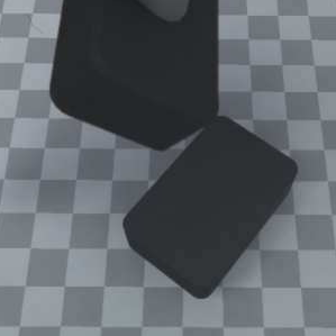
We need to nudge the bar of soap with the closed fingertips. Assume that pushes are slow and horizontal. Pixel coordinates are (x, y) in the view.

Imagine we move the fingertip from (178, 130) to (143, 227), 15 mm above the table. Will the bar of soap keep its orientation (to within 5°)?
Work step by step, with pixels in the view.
In the view, it goes mostly down.
The center of mass is at (211, 204).
The push's line passes left of the center of mass.
Pushing down, left of the center of mass, turns it counterclockwise.
Answer: No.
